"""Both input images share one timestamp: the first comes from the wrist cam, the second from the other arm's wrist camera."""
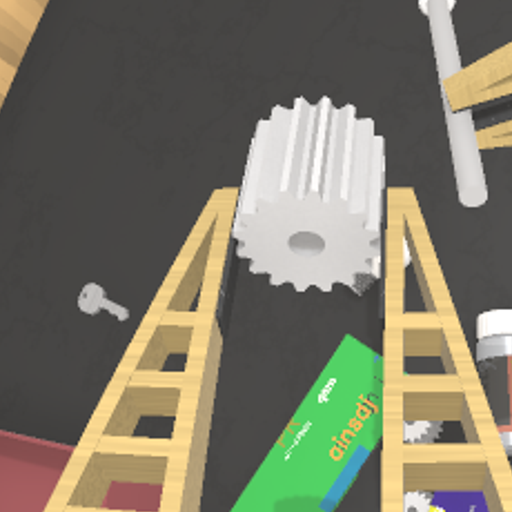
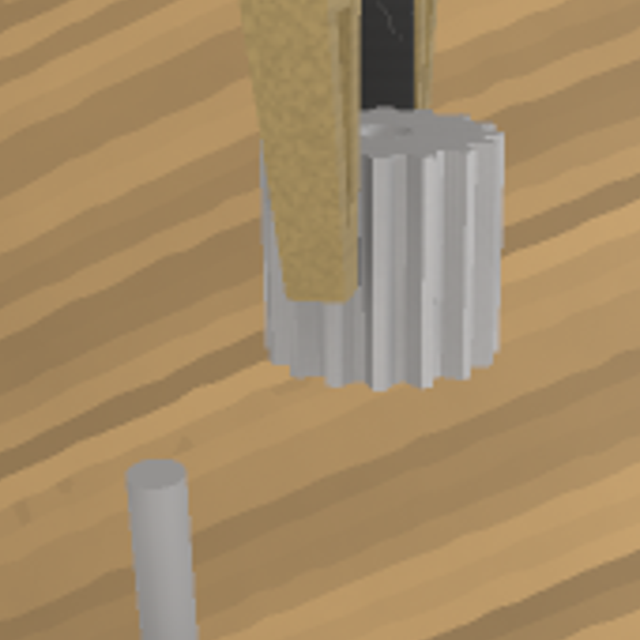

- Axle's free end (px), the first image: (473, 196)
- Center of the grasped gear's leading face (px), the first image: (318, 149)
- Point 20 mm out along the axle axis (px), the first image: (488, 279)
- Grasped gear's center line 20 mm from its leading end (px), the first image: (307, 238)
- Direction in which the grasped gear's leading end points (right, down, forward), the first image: [0.00, -0.68, 0.74]
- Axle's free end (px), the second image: (155, 473)
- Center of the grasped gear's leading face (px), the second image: (382, 347)
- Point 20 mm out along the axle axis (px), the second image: (139, 251)
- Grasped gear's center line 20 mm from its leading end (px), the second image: (381, 144)
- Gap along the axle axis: 1 mm
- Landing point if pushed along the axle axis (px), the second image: (381, 356)
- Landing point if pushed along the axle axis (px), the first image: (318, 146)

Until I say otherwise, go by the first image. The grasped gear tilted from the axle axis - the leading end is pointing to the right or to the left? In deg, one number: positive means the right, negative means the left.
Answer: 4

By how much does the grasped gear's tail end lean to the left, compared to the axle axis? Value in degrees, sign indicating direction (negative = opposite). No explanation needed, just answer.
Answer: 4

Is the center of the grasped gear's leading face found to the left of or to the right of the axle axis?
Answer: Left

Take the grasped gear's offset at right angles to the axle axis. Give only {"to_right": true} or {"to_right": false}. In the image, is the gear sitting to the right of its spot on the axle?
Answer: {"to_right": false}

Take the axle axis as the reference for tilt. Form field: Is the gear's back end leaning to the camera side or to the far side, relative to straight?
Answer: The back end leans 2° to the far side.

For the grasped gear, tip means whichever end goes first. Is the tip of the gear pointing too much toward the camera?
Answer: Yes

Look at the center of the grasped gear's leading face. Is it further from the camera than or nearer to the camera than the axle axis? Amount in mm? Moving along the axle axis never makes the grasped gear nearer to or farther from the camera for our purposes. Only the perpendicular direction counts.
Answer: Nearer, 15 mm

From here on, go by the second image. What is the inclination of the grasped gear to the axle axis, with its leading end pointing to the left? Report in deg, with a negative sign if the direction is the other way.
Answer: 0

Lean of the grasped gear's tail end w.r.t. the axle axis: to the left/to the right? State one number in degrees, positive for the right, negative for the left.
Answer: 0
